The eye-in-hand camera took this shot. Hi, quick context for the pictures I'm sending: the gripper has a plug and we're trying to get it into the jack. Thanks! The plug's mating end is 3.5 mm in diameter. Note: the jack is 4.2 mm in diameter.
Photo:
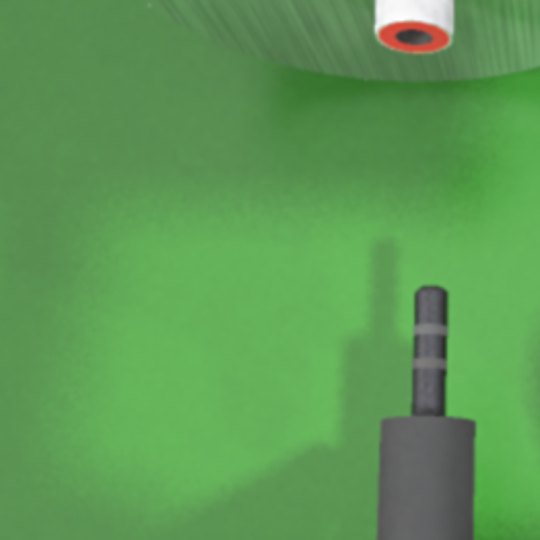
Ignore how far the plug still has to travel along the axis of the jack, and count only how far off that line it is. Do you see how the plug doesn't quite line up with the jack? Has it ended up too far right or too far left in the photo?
It's ended up too far right.
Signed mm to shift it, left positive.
2.6 mm
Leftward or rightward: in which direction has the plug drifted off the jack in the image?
Rightward
